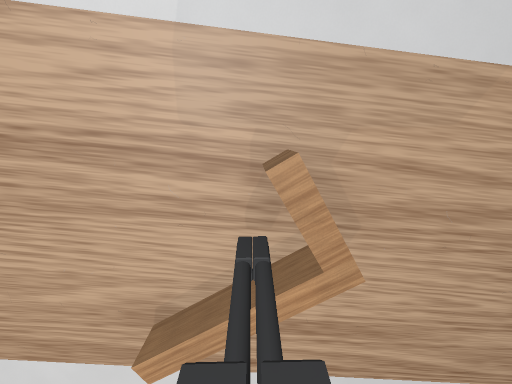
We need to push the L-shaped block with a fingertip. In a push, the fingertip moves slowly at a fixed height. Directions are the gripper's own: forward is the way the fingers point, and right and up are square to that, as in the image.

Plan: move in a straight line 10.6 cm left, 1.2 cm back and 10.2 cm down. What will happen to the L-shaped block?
It slides along with almost no turn.

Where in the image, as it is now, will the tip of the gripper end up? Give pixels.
[101, 379]

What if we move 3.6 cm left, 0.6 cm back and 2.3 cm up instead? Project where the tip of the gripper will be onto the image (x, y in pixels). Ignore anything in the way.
[179, 216]

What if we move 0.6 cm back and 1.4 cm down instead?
[252, 273]

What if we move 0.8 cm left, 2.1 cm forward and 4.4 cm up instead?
[238, 162]
